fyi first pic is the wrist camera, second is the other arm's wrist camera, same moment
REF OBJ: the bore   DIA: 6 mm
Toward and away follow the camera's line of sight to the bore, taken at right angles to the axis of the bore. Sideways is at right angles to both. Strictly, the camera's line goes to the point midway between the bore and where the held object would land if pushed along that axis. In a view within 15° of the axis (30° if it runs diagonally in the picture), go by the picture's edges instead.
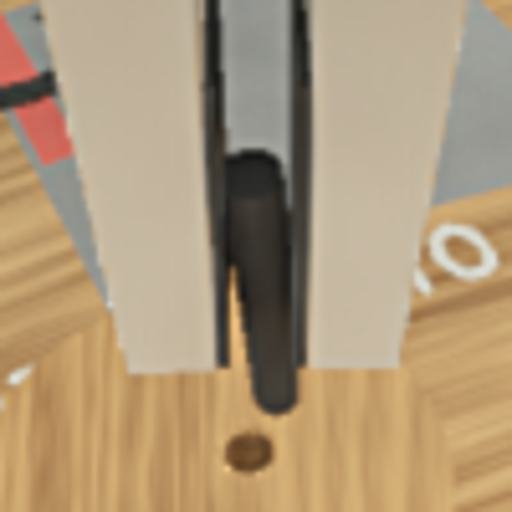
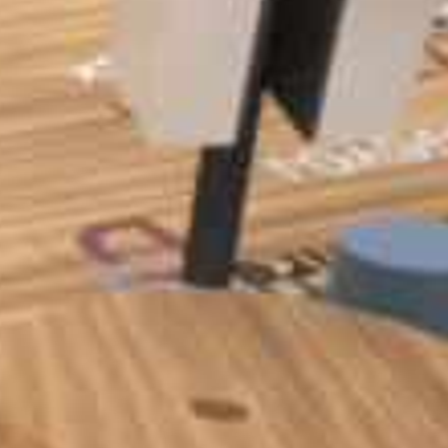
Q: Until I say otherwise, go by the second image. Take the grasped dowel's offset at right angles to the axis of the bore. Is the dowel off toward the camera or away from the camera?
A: away from the camera

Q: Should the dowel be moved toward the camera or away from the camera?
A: toward the camera

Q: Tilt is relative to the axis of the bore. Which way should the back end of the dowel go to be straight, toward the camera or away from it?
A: Toward the camera, by 11°.

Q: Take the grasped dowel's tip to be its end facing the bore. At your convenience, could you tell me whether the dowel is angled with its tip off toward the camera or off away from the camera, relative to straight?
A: Toward
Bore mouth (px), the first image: [248, 449]
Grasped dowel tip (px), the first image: [276, 394]
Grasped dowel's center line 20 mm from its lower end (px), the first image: [265, 300]
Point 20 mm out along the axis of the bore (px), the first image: [242, 341]
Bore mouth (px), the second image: [220, 406]
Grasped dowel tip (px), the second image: [205, 283]
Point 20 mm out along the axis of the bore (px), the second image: [255, 237]
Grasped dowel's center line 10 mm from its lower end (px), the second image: [220, 191]
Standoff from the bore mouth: 13.7 mm
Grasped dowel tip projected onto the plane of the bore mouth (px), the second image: [183, 396]
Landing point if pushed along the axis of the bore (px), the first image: [277, 464]
